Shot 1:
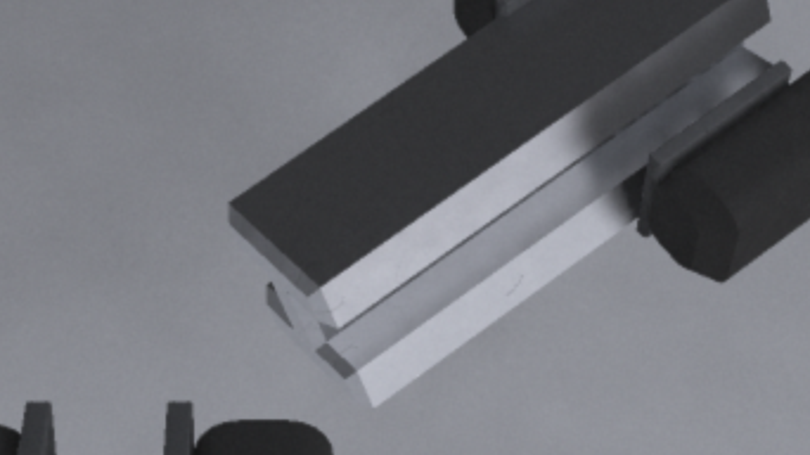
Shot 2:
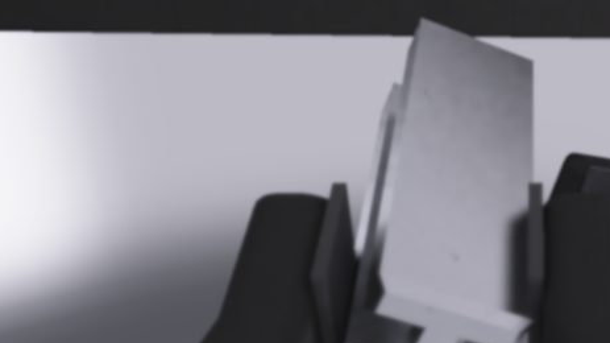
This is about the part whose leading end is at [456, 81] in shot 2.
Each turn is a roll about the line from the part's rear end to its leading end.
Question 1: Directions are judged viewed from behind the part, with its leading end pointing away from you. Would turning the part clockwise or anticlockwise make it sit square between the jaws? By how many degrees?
Anticlockwise, 24 degrees

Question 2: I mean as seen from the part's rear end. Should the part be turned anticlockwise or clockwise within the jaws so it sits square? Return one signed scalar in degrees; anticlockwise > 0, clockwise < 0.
24

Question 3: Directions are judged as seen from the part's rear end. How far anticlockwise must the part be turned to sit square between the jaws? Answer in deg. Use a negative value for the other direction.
24
